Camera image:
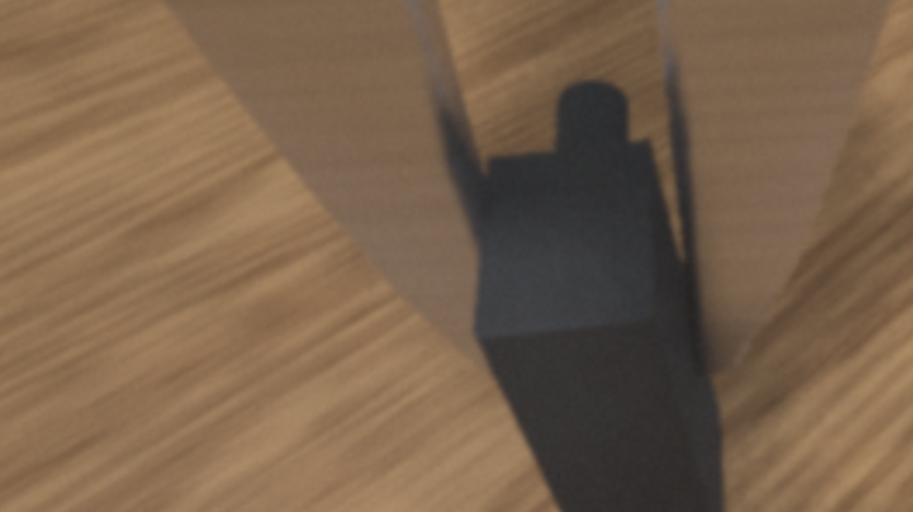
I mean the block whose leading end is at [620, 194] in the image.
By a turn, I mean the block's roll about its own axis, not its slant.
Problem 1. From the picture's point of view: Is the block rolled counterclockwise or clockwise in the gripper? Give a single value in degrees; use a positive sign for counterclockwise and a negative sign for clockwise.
5
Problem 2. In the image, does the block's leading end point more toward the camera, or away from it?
Away
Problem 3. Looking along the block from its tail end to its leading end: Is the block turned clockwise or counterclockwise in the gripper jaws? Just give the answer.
Counterclockwise
